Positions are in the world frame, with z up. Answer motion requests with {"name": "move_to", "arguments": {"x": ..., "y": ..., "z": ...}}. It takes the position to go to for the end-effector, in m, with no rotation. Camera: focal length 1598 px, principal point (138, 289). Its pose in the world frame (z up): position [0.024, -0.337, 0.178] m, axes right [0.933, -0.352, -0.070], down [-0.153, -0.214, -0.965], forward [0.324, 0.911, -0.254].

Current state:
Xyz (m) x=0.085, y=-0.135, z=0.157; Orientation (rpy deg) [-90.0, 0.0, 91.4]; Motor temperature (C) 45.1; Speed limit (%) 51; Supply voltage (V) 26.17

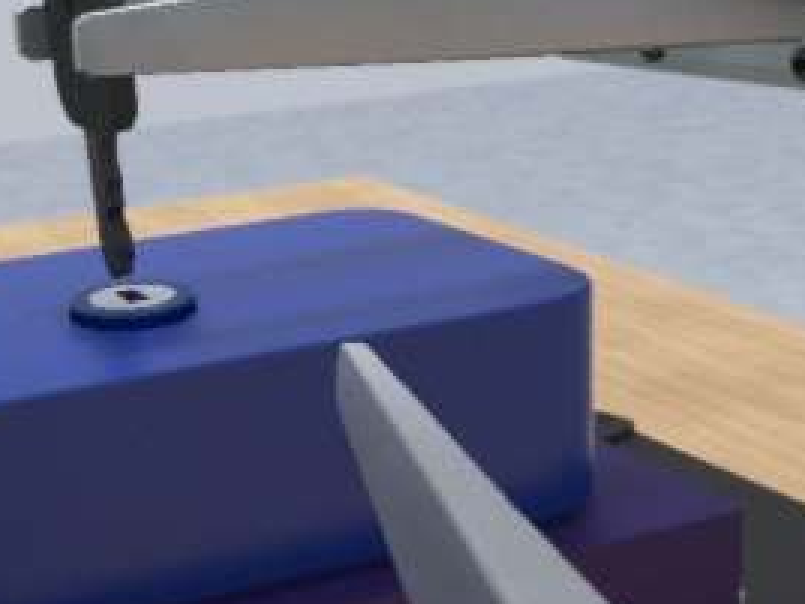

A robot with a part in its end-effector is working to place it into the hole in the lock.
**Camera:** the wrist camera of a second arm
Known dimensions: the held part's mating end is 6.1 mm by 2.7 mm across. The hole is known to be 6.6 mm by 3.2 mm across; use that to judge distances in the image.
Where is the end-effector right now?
x=0.085, y=-0.135, z=0.157
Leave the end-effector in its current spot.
{"name": "move_to", "arguments": {"x": 0.085, "y": -0.135, "z": 0.157}}
